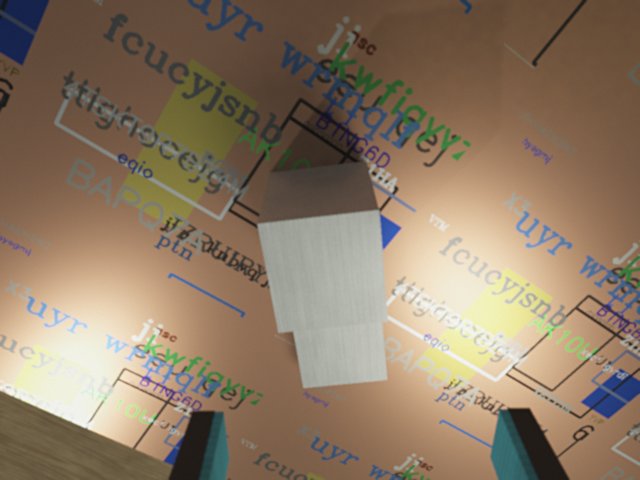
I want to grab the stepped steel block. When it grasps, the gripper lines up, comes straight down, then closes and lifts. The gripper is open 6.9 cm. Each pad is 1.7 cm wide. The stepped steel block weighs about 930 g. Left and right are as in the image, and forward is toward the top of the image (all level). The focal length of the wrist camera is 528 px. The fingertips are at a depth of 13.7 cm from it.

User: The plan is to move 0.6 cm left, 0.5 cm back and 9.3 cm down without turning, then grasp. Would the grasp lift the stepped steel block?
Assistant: Yes.
